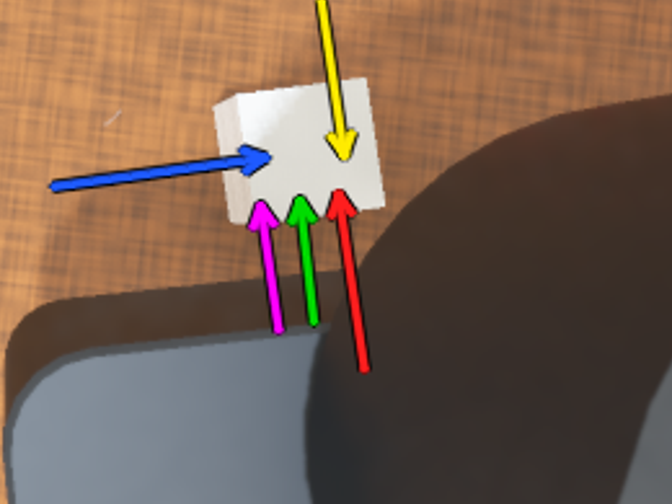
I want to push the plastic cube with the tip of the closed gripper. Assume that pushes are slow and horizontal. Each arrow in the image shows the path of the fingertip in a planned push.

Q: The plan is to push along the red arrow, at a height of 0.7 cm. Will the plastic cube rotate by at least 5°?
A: Yes.
